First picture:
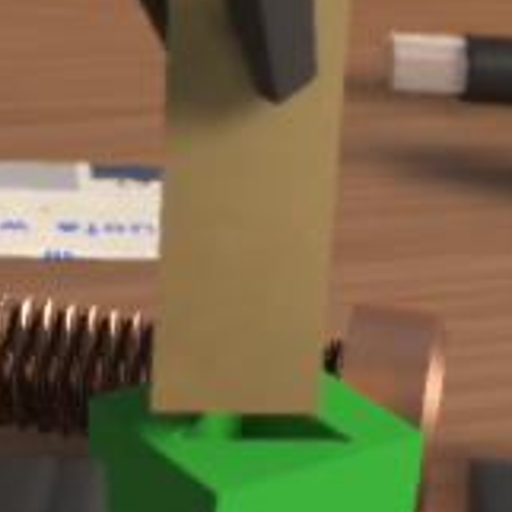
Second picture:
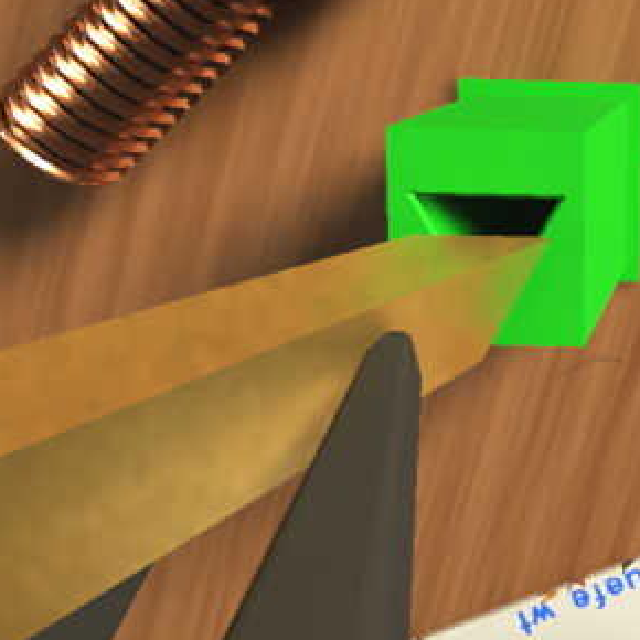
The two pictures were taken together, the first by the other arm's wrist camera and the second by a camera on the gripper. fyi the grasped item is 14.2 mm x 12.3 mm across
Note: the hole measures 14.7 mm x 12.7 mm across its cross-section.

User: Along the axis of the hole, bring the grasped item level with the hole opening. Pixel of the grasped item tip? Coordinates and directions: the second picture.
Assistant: [488, 270]

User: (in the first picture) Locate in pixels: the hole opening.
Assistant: [256, 415]

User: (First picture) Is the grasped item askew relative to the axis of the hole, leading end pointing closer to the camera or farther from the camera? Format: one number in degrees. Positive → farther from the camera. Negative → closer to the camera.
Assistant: -10

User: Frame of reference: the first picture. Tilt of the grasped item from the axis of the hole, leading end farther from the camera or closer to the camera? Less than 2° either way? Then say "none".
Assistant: closer

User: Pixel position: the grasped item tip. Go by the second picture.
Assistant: [481, 277]

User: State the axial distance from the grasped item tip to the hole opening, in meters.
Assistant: 0.0025 m

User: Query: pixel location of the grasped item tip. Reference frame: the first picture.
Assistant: [228, 398]

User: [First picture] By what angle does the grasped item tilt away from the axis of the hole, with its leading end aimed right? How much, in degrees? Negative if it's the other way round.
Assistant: 1

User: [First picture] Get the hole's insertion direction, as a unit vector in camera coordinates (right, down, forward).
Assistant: [-0.09, 0.88, 0.47]

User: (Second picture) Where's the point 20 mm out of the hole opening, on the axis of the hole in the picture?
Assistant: [420, 297]

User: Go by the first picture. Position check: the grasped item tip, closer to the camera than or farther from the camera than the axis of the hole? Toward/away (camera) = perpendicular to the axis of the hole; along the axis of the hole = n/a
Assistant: closer

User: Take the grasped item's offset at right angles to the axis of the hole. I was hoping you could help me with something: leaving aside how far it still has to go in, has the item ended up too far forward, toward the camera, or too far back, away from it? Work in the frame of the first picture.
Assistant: forward

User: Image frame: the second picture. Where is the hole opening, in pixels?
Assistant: [486, 238]

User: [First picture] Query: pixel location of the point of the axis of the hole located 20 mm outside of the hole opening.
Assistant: [274, 200]

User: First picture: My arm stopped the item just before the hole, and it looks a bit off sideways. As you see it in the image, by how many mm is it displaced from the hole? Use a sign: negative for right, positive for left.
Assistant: +2.5 mm

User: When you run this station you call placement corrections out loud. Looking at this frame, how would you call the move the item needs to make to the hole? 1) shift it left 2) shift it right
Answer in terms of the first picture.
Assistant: 2

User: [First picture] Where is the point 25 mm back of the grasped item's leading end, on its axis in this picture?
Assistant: [245, 105]

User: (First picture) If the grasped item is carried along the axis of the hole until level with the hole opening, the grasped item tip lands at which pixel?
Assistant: [226, 424]

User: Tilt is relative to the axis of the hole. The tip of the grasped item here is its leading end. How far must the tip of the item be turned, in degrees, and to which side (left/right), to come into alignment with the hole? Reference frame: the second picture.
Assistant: 8 degrees, left

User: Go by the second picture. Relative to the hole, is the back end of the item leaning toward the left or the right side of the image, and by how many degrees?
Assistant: Toward the left side, 8 degrees

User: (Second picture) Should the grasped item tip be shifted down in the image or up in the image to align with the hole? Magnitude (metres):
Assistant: up, 0.0033 m

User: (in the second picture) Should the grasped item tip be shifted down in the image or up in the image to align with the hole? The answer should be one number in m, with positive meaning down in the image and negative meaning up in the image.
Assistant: -0.0033
